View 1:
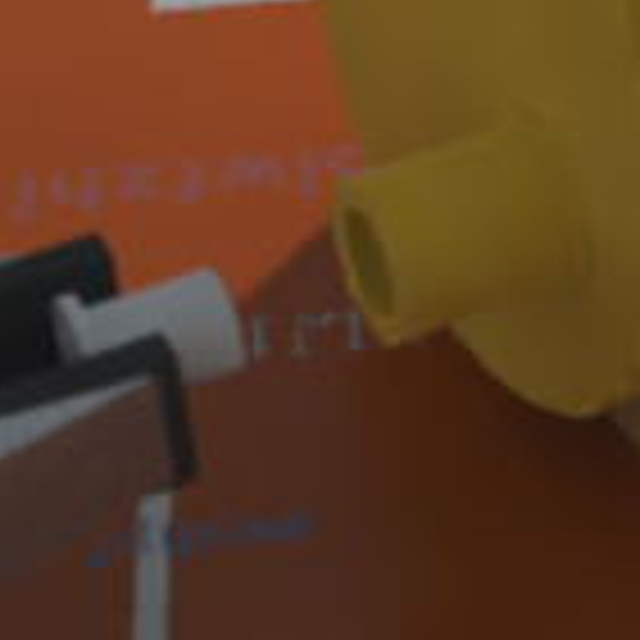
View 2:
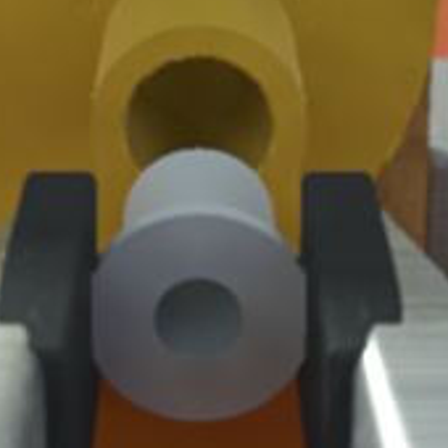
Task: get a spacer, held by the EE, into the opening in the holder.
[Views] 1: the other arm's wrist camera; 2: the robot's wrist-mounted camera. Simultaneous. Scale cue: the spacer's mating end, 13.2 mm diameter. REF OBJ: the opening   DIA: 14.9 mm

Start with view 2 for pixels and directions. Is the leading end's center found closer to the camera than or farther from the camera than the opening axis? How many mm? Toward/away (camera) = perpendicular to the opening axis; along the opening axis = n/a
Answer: Farther, 0.8 mm
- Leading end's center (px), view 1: [223, 318]
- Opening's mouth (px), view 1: [366, 263]
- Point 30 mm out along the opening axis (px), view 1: [146, 340]
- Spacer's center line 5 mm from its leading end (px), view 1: [186, 331]
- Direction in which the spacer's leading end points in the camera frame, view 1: [0.90, -0.33, 0.28]
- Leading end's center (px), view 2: [198, 218]
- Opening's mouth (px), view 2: [198, 129]
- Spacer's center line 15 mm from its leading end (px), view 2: [198, 295]
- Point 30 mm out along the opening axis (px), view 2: [199, 260]
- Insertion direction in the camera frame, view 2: [0.00, -0.29, 0.96]
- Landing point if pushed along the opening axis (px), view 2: [198, 137]
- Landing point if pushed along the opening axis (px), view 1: [366, 268]
